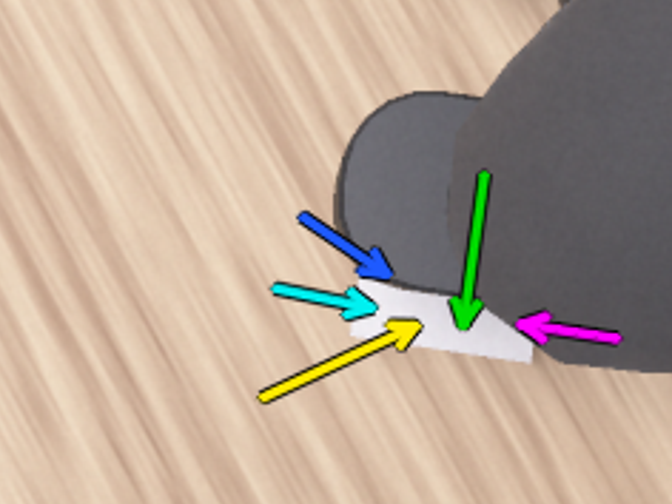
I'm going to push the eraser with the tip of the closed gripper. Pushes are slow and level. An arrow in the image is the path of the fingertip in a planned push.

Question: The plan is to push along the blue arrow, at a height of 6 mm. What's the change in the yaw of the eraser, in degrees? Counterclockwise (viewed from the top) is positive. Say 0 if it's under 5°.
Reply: 0
